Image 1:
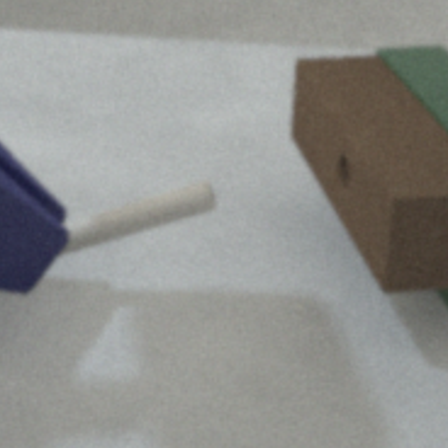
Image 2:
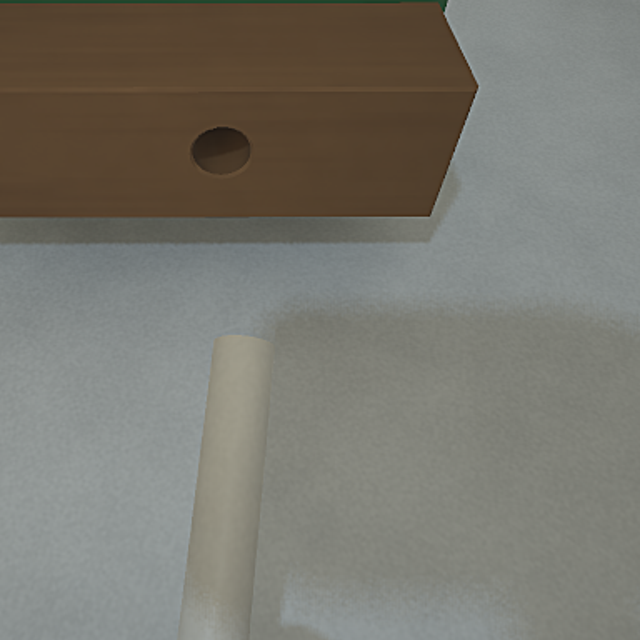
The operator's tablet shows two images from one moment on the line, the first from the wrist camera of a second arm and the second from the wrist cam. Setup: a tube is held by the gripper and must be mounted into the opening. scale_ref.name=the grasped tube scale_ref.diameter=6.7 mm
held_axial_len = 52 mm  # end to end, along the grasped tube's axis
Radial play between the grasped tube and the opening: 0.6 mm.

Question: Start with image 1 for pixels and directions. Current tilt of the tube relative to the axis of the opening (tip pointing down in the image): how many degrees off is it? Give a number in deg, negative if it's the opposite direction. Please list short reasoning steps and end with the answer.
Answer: Tip at (212, 194)
30 mm back along its center line: (83, 233)
If it were straight, that would be at (74, 203)
The difference has a component of 31.3 px down in the image
At about 4.57 px/mm, that's 31.3 / 4.57 = 6.8 mm
Its tail end leans asin(6.8 / 30) = 13° that way, so its tip points up in the image
Final answer: -13
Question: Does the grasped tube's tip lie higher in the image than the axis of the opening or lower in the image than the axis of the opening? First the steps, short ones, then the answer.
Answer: Tip at (212, 194), opening at (343, 172)
Gap along the axis ≈ 29.6 mm
Pushed straight in, it lands at (344, 186)
Its miss has a component of 13.4 px down in the image
Scale that way ≈ 4.51 px/mm
Offset = 13.4 / 4.51 = 3.0 mm
Final answer: lower
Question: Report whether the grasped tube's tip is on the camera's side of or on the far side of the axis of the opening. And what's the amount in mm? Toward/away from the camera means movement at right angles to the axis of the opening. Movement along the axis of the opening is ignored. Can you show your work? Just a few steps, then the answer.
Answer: Image 1: tip at (212, 194), opening at (343, 172)
Image 2: tip at (244, 345), opening at (221, 153)
Let g be the gap along the axis, d the offset away from image 1's camera, and s the offset downward in image 1
s ≈ 3.0 mm
In image 1 it looks 28.2 mm out along the axis: 0.96 g + 0.29 d = 28.2
In image 2 it looks 1.4 mm across the axis (right is positive): -0.92 d + 0.4 s = 1.4
Solving: g = 29.4 mm, d = -0.2 mm
Final answer: 0.2 mm to the camera's side
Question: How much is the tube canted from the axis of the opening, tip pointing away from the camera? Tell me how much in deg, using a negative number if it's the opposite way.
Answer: -16
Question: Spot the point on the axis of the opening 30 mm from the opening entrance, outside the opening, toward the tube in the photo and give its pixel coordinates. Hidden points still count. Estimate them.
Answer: (209, 181)
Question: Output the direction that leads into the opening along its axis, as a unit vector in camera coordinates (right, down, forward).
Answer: [0.99, -0.07, 0.13]
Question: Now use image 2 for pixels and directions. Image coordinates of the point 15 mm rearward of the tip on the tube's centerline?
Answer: (229, 487)
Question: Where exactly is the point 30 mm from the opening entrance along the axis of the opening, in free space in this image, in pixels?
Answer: (230, 334)
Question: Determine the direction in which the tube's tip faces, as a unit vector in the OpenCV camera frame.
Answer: [0.13, -0.93, 0.34]
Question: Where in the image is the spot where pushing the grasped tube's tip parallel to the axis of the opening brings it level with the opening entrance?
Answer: (233, 168)
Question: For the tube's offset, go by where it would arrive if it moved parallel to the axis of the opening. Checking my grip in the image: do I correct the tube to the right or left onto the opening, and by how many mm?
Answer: Left, 1.4 mm
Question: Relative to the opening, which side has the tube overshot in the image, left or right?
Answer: Right
